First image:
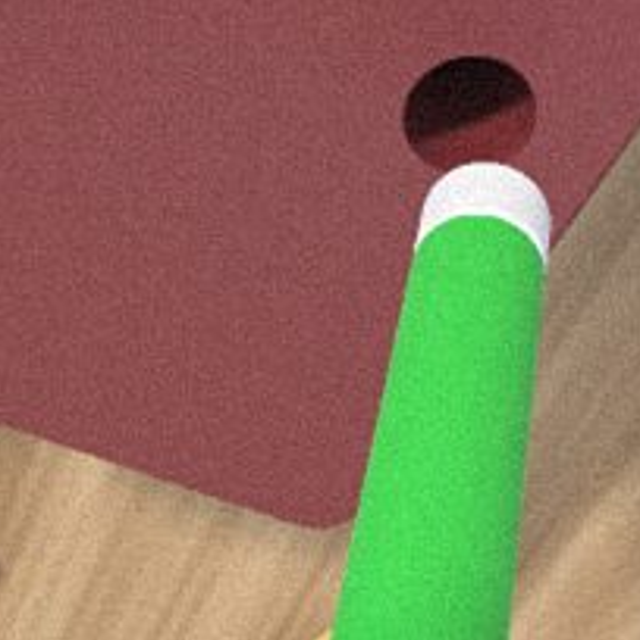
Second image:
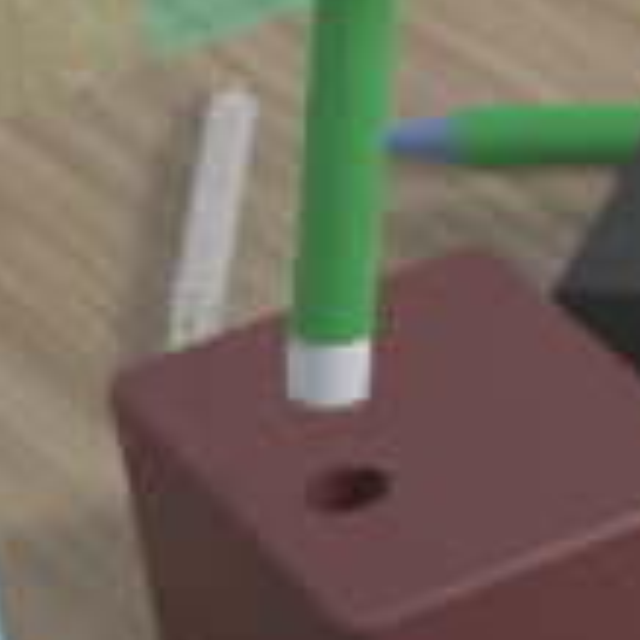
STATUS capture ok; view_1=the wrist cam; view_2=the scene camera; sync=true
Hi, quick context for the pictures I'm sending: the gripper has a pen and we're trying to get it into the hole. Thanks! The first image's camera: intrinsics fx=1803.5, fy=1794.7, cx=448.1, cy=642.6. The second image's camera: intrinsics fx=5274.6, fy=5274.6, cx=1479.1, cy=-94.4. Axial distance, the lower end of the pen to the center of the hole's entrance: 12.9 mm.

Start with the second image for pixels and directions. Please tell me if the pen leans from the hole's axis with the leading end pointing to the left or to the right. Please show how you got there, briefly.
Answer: Leading end at (326, 396)
30 mm back along its center line: (343, 164)
If it were straight, that would be at (286, 174)
The difference has a component of 58.0 px to the right
At about 8.8 px/mm, that's 58.0 / 8.8 = 6.6 mm
Its back end leans asin(6.6 / 30) = 13° that way, so its leading end points to the left
=> left
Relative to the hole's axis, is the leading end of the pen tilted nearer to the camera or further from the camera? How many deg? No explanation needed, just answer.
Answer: 3° nearer
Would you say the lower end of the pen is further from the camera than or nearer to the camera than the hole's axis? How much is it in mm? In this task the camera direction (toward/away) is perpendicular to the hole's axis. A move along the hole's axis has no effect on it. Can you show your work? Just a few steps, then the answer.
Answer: The second image: leading end at (326, 396), hole at (345, 489)
The first image: leading end at (487, 216), hole at (469, 116)
Let g be the gap along the axis, d the offset away from the second image's camera, and s the offset to the right in the second image
s ≈ -0.3 mm
In the second image it looks 11.3 mm out along the axis: 0.86 g + 0.51 d = 11.3
In the first image it looks -0.1 mm across the axis (right is positive): -0.86 d - 0.52 s = -0.1
Solving: g = 13.0 mm, d = 0.3 mm
=> 0.3 mm further
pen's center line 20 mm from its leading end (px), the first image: (464, 358)
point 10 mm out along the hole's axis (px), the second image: (332, 417)
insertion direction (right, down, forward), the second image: [0.06, 0.90, 0.43]
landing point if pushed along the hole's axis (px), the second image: (343, 488)
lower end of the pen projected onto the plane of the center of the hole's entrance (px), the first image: (469, 121)
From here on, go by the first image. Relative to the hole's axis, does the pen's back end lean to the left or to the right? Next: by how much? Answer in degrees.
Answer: 9° left
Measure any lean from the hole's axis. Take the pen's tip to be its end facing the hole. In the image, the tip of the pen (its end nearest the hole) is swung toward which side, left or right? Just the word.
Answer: right
